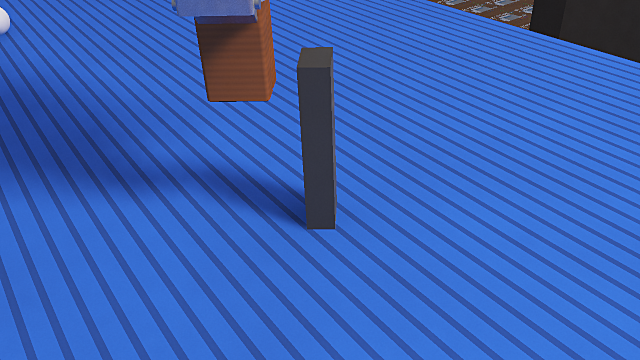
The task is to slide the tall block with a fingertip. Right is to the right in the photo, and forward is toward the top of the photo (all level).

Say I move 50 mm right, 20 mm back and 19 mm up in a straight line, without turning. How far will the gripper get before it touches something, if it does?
About 12 mm
